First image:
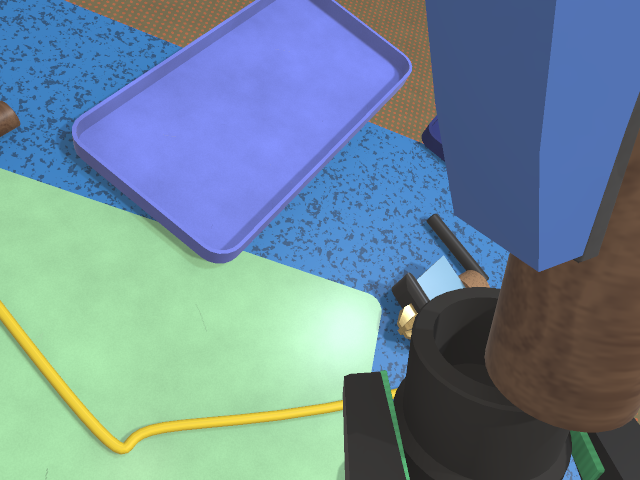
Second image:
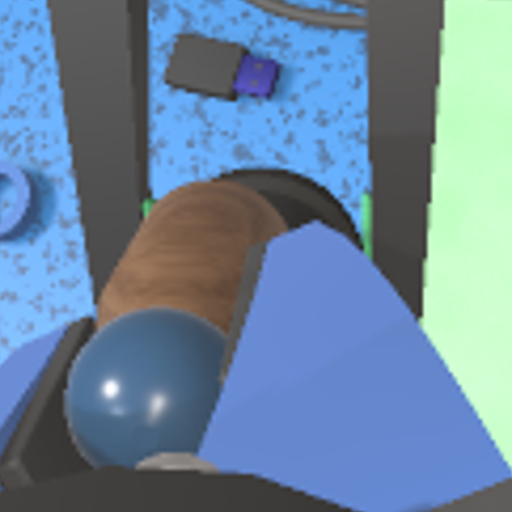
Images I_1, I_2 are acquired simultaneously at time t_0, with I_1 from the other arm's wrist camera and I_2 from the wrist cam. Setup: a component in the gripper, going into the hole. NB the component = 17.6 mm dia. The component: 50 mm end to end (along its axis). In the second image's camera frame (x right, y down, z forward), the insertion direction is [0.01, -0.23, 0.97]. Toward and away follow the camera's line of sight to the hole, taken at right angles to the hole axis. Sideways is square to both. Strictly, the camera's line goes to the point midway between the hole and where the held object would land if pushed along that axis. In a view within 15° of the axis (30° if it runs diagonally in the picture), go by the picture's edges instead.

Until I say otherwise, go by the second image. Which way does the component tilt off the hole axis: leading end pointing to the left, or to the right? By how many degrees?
Right, 1°
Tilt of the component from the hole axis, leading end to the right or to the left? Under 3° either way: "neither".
neither
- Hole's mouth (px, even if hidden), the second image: [250, 321]
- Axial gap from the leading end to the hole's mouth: 0.003 m
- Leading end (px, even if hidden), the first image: [558, 374]
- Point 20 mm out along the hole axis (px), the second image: [235, 384]
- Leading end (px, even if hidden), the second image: [215, 252]
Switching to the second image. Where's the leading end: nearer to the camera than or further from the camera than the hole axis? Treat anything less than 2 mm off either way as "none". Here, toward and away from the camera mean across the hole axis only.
Nearer
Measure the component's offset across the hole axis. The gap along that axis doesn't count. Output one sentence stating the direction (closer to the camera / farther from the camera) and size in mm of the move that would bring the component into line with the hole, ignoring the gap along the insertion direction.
Move it 8 mm farther from the camera.
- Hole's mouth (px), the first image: [499, 339]
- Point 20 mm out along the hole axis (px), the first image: [531, 214]
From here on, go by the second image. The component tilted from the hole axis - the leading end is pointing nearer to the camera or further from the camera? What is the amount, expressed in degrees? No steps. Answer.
Nearer, 1°
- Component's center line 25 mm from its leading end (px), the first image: [625, 189]
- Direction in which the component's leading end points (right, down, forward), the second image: [0.02, -0.25, 0.97]
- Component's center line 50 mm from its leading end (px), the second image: [145, 437]
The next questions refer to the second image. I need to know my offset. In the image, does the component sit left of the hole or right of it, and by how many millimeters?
Left of it, 6 mm
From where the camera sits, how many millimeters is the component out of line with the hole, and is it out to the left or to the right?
6 mm, to the left
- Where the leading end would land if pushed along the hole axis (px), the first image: [553, 389]
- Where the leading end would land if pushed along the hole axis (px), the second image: [217, 246]
